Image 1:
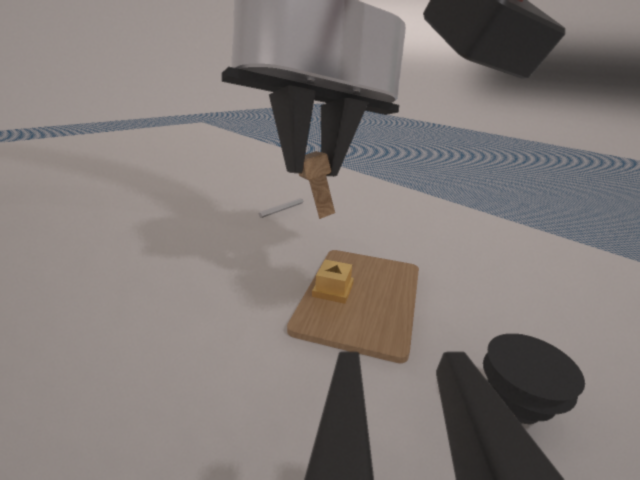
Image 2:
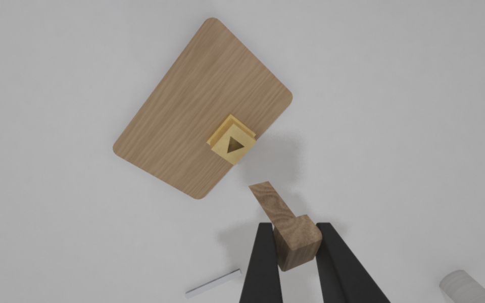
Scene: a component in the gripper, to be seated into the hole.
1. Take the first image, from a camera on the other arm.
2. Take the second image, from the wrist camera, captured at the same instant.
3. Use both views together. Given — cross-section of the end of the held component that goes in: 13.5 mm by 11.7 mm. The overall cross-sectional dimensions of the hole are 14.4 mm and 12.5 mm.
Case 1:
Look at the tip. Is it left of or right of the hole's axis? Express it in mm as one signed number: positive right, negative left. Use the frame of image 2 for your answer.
4.2
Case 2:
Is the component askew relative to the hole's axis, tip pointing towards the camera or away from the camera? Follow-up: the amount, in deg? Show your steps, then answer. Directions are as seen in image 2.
If it were straight, the component would be seen about 38° from end-on
It's seen about 52° from end-on
Its rear end leans 52 - 38 = 14° away from the camera, so its tip points towards the camera
Answer: Towards, 14 degrees
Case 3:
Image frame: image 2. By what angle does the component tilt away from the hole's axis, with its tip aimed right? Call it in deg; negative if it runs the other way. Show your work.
Tip at [257, 188]
30 mm back along its center line: [284, 227]
If it were straight, that would be at [272, 224]
The difference has a component of 10.6 px right
At about 2.03 px/mm, that's 10.6 / 2.03 = 5.2 mm
Its rear end leans asin(5.2 / 30) = 10° that way, so its tip points left
Answer: -10
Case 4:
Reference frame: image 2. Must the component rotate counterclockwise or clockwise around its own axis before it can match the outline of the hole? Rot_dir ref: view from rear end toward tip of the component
Clockwise
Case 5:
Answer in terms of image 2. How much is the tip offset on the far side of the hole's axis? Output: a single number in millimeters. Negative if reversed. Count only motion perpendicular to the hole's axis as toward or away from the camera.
9.6
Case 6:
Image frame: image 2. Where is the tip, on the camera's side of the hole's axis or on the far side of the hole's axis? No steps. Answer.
Far side
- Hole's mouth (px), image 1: [334, 269]
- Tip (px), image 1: [325, 214]
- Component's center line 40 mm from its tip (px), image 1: [312, 163]
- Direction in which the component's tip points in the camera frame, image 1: [0.24, 0.88, 0.41]
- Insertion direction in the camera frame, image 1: [-0.04, 0.89, 0.46]
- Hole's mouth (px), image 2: [234, 145]
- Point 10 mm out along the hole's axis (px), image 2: [236, 151]
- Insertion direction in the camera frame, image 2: [-0.18, -0.43, 0.88]
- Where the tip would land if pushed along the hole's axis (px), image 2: [243, 154]
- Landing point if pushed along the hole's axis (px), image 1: [322, 266]
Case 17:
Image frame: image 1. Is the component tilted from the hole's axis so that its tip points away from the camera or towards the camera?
Towards
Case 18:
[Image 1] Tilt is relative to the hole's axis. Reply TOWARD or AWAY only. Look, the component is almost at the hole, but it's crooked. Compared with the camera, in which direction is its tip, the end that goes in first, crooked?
TOWARD
